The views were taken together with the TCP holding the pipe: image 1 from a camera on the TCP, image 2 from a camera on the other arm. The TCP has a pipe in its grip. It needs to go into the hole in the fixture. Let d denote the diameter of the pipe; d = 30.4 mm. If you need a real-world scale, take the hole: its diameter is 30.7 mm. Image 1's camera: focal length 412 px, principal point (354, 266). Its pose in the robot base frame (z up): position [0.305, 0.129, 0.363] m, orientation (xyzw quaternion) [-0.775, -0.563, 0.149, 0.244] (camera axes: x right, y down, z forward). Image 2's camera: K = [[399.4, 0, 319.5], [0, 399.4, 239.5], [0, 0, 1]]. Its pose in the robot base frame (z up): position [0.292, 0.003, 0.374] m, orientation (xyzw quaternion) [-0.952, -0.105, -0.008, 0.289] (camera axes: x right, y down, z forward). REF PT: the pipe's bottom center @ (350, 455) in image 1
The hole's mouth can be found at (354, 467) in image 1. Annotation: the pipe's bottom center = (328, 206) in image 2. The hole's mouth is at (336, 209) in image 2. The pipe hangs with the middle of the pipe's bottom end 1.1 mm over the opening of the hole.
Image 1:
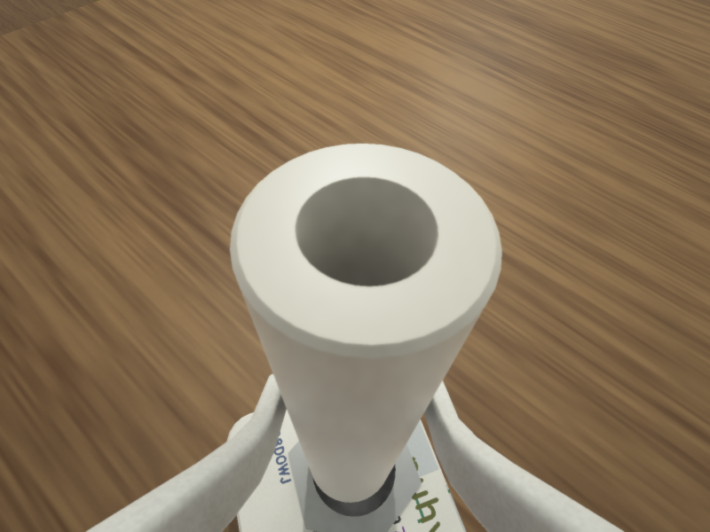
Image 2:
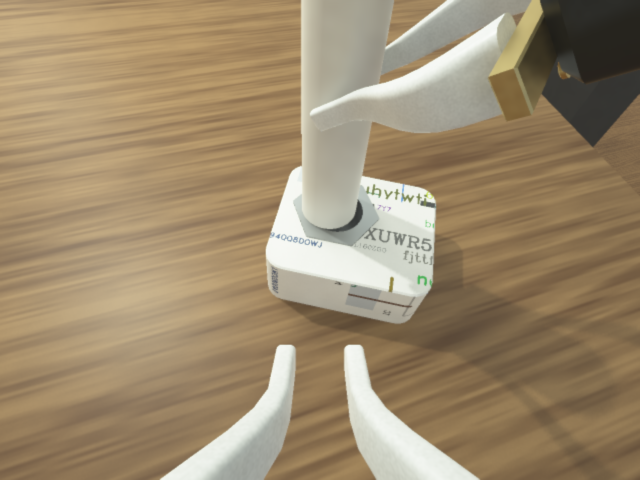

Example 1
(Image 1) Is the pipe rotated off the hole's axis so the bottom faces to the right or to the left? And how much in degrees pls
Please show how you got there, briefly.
Bottom at (350, 455)
50 mm back along its center line: (352, 419)
If it were straight, that would be at (356, 425)
The difference has a component of 3.6 px to the left
At about 3.71 px/mm, that's 3.6 / 3.71 = 1.0 mm
Its upper end leans asin(1.0 / 50) = 1° that way, so its bottom points to the right
So: Right, 1°
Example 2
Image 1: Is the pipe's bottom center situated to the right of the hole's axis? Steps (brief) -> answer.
Bottom at (350, 455), hole at (354, 467)
Gap along the axis ≈ 1.1 mm
Pushed straight in, it lands at (350, 456)
Its miss has a component of 4.0 px to the left
Scale that way ≈ 2.7 px/mm
Offset = 4.0 / 2.7 = 1.5 mm
So: No
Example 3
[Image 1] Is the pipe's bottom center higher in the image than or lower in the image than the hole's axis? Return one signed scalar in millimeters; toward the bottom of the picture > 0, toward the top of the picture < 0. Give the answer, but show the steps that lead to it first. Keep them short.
Bottom at (350, 455), hole at (354, 467)
Gap along the axis ≈ 1.1 mm
Pushed straight in, it lands at (350, 456)
Its miss has a component of 11.8 px toward the top of the picture
Scale that way ≈ 2.96 px/mm
Offset = 11.8 / 2.96 = 4.0 mm
So: -4.0
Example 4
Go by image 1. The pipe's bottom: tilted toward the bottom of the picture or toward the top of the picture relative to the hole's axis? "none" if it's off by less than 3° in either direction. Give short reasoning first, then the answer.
Bottom at (350, 455)
50 mm back along its center line: (352, 419)
If it were straight, that would be at (356, 425)
The difference has a component of 6.2 px toward the top of the picture
At about 3.87 px/mm, that's 6.2 / 3.87 = 1.6 mm
Its upper end leans asin(1.6 / 50) = 2° that way, so its bottom points toward the bottom of the picture
So: none
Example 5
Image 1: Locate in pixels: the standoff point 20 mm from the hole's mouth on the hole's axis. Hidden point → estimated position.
(356, 459)
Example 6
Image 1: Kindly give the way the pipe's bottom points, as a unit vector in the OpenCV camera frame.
[-0.02, 0.57, 0.82]
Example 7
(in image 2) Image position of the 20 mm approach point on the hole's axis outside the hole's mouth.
(340, 185)
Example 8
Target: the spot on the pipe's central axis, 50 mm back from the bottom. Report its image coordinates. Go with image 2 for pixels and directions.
(334, 139)
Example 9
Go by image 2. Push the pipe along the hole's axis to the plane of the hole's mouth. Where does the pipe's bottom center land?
(328, 208)
